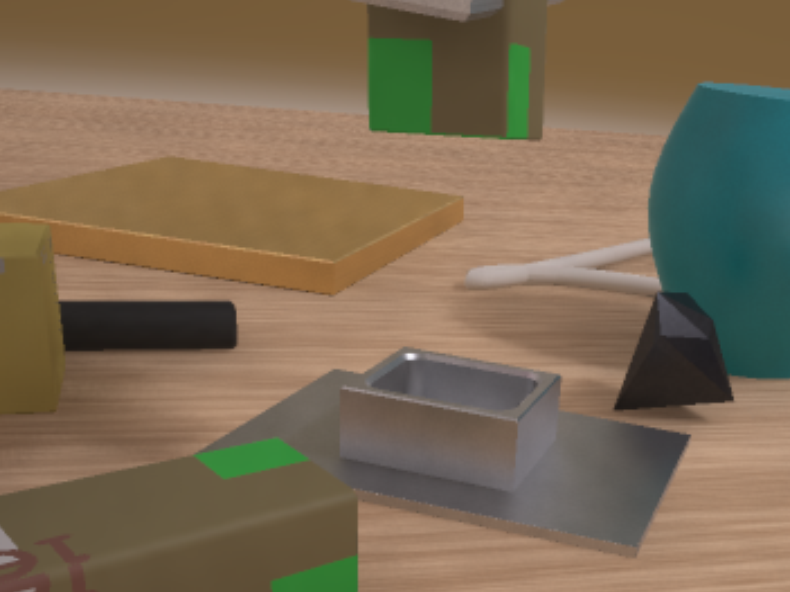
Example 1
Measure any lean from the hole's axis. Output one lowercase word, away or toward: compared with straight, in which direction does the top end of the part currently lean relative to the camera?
away

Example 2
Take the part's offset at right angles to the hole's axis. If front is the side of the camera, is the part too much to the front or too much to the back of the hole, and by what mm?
Too much to the front, 10.2 mm.

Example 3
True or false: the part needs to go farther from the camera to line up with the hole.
True

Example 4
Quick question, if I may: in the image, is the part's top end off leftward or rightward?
It is off 2° leftward.

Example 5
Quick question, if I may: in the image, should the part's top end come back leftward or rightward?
It should come back 2° rightward.

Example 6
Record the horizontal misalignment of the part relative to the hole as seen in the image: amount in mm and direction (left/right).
1.8 mm left
